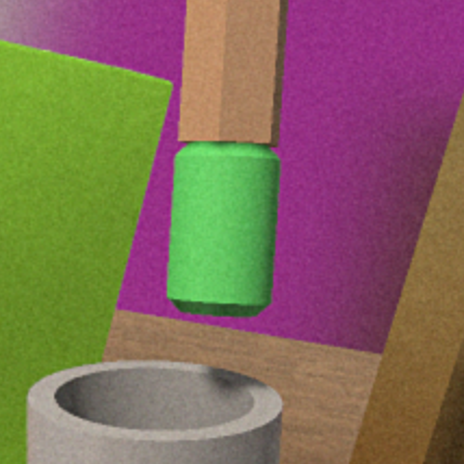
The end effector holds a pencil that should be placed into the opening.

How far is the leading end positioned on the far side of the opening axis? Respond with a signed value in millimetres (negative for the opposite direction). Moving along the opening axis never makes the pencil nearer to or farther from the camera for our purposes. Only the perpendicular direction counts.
1.2
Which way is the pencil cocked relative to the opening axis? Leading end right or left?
Left
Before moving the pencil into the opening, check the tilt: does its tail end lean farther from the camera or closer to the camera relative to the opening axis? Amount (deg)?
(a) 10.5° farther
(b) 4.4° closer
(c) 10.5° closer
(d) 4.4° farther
a
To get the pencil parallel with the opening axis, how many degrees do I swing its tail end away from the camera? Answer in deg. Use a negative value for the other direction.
-10.5
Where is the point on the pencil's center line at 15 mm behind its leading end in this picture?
(231, 104)
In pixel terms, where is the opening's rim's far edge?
(156, 368)
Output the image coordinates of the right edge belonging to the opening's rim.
(254, 400)
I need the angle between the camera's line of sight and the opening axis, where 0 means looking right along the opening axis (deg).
71.7
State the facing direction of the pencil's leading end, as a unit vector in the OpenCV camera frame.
[-0.05, 1.00, 0.08]
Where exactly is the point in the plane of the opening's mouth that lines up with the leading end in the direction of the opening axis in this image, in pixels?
(214, 394)
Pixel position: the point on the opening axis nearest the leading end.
(155, 316)
